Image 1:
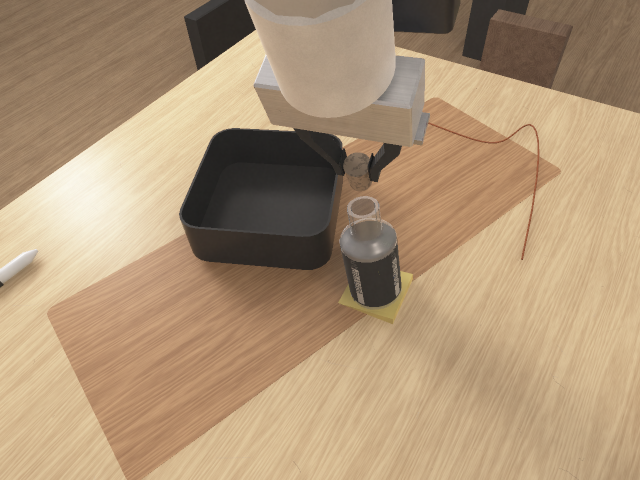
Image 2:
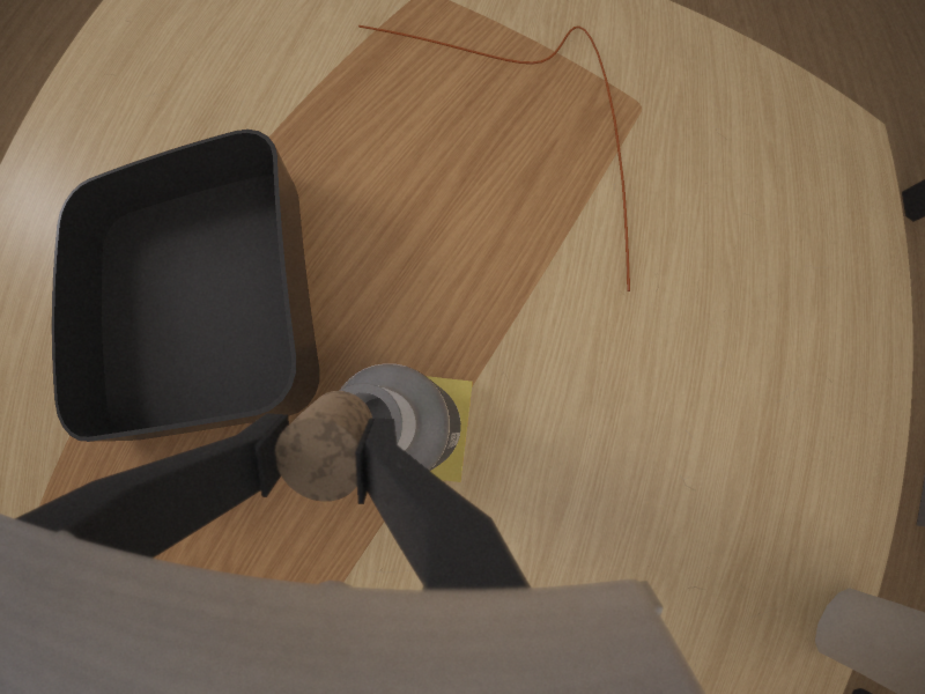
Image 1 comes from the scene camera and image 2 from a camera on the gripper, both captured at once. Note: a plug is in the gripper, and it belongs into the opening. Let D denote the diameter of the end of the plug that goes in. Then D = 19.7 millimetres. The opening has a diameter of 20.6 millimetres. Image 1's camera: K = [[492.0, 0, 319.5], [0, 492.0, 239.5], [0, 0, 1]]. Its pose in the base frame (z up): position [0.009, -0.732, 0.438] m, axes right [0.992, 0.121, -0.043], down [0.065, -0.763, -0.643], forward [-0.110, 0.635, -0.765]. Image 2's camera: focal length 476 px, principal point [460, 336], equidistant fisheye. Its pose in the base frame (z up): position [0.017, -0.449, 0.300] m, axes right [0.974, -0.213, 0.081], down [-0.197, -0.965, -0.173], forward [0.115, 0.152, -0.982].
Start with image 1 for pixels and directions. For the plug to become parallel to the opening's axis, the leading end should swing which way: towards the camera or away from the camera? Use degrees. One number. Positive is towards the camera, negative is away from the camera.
22

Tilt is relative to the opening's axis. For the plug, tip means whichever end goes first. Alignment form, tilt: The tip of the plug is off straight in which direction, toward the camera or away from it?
The tip is off straight by 22° away from the camera.

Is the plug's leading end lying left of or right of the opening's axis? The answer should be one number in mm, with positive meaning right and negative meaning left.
1

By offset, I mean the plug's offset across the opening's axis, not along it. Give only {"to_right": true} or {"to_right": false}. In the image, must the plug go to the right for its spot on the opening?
{"to_right": false}
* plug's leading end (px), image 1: [360, 181]
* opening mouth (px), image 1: [362, 206]
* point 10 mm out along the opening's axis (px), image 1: [361, 197]
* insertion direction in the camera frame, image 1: [0.18, 0.68, 0.71]
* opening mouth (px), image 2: [362, 423]
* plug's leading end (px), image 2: [340, 421]
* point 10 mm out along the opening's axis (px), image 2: [353, 422]
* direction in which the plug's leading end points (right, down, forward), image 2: [-0.04, -0.17, 0.98]
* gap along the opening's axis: 28 mm
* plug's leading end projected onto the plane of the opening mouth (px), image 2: [367, 423]
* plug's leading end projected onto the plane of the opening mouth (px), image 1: [364, 206]

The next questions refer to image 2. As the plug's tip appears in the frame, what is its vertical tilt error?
Tip tilted up
